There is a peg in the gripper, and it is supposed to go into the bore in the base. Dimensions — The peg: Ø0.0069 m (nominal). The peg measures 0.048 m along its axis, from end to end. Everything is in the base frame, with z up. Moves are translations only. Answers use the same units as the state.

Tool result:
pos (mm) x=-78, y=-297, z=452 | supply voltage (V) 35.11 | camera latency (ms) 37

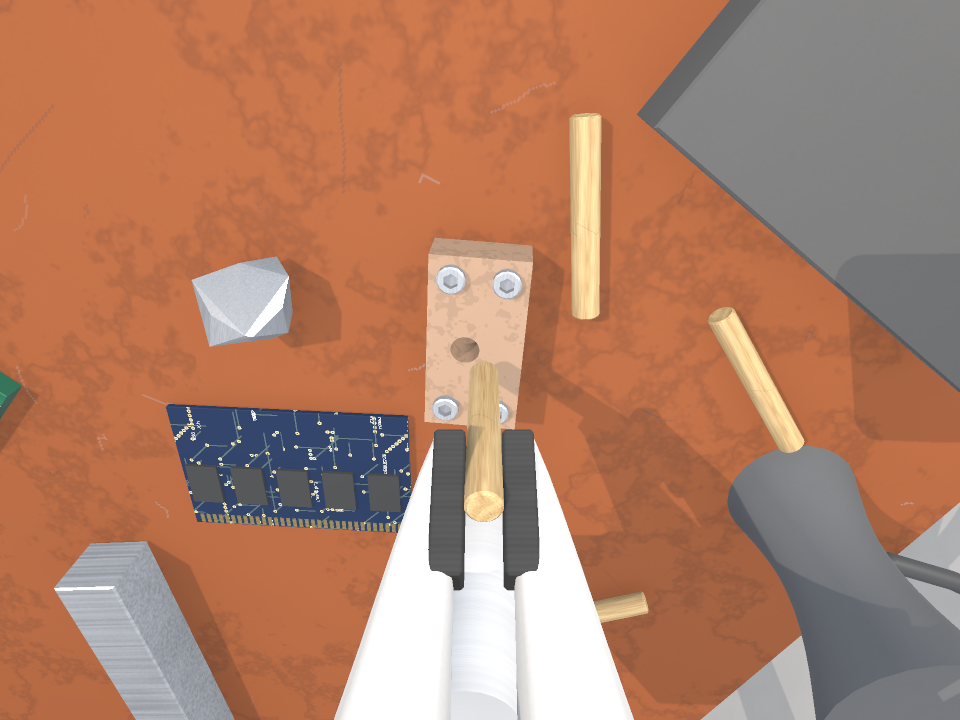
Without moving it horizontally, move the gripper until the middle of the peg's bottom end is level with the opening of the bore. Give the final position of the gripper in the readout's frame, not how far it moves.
x=-78, y=-297, z=446
